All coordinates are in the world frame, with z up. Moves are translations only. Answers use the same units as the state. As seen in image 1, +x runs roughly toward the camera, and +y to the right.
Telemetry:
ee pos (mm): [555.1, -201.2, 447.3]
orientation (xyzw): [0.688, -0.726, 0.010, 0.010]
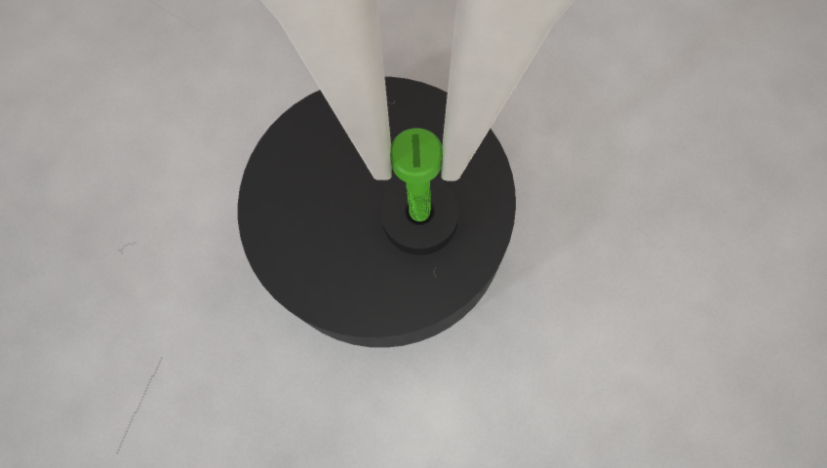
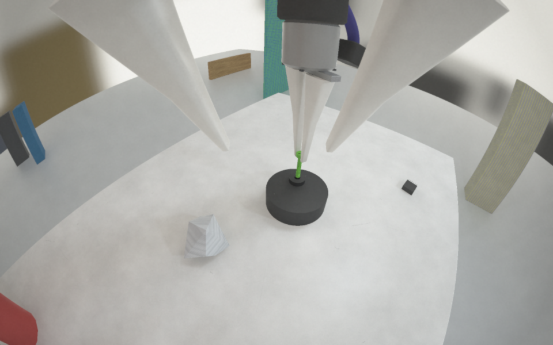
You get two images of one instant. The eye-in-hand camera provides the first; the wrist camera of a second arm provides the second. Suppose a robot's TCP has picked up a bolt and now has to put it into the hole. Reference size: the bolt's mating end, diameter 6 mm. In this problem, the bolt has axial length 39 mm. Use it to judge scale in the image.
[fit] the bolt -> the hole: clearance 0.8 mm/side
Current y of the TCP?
-201.2 mm
